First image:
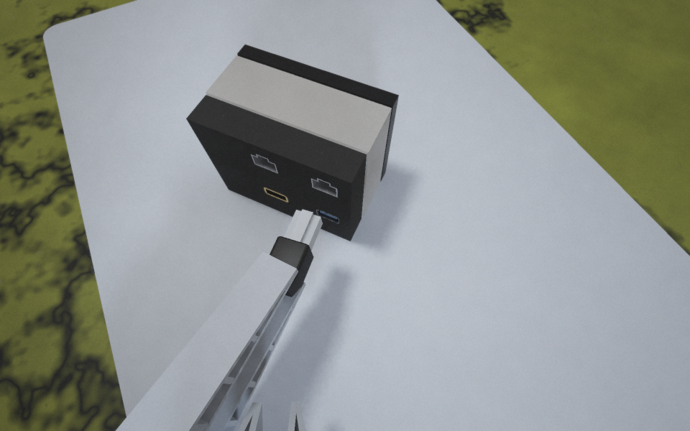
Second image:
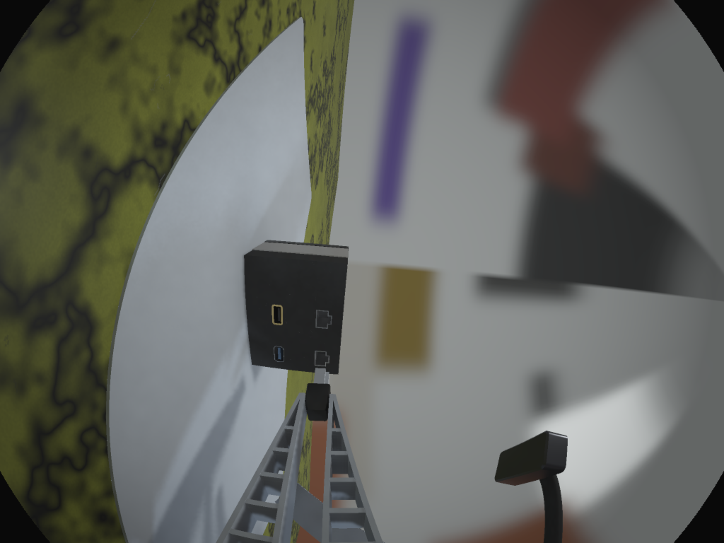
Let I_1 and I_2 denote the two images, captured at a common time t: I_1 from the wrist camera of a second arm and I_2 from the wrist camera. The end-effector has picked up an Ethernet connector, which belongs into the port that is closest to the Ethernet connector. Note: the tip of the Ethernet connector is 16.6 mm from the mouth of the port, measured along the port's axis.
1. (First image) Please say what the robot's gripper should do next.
Swing the Ethernet connector's tail end 5° left and 2° to the far side, pivoting on its tip. Twist it 4° clockwise, as seen from its tail end. Shift the Ethernet connector 2 mm to the far side. Then guide it straight in.
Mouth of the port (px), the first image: [324, 187]
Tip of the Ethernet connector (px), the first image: [309, 216]
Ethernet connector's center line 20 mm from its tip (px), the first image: [292, 256]
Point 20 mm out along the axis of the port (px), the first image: [304, 223]
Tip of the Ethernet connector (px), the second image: [320, 374]
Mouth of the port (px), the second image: [320, 358]
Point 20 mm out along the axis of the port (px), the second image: [318, 376]
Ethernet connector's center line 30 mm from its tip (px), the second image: [317, 409]
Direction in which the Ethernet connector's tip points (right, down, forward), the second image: [-0.06, -0.37, 0.93]
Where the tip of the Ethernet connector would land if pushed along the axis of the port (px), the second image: [322, 359]
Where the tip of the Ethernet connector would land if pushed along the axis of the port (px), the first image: [326, 186]

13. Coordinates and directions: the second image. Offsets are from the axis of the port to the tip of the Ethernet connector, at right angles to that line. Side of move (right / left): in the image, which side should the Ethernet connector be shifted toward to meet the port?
Left

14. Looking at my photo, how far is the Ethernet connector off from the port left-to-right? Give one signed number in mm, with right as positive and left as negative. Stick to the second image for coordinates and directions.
+2 mm
